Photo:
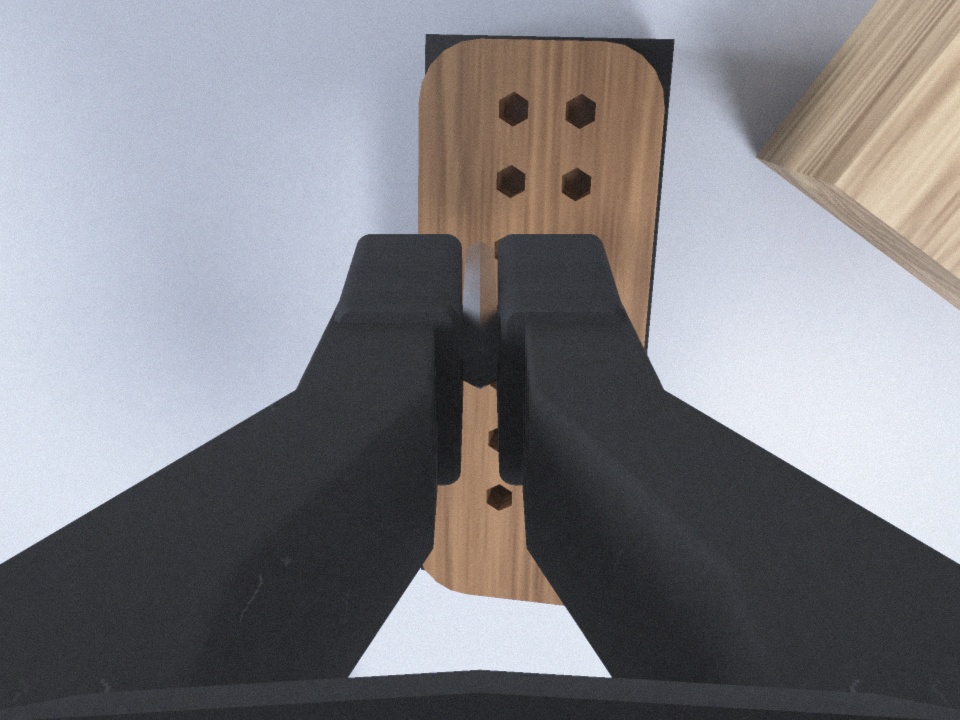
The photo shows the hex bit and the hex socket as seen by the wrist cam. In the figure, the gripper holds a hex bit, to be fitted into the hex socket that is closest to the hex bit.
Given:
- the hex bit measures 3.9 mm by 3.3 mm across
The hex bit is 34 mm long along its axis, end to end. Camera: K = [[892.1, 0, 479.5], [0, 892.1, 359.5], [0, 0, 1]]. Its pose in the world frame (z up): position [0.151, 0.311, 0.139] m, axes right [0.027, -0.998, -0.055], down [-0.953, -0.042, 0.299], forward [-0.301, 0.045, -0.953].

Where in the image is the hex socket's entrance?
x=508, y=250

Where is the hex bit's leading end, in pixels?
x=479, y=256

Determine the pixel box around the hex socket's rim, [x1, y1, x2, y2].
[494, 235, 522, 265]

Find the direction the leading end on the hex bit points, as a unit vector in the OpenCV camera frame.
[0.00, -0.39, 0.92]

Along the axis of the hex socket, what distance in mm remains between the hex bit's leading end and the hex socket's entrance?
Unclear from nearly end-on: about 3 to 16 mm. A look from the side would help.

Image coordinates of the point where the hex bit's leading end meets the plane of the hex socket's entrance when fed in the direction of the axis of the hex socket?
x=492, y=242

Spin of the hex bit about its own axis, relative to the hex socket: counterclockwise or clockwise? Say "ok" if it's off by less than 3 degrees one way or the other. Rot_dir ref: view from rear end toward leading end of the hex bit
ok

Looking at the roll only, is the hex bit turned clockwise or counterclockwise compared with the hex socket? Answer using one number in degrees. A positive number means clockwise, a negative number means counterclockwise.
-1

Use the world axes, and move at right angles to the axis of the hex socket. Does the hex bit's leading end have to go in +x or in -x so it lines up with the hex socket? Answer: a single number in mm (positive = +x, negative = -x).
-1

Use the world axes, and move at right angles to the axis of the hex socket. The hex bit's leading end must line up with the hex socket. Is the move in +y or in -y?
-y

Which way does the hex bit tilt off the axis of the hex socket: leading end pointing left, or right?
Left

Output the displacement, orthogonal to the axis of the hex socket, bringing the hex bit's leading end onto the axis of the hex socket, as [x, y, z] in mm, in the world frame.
[-0.9, -2.1, 0.2]

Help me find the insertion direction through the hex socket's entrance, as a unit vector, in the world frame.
[0.00, -0.11, -0.99]

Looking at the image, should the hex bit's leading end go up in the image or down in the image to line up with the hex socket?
Down

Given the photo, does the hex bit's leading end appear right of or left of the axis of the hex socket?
Left

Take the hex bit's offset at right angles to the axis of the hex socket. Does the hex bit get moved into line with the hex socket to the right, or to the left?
right

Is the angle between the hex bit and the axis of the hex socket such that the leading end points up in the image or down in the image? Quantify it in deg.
6 degrees up
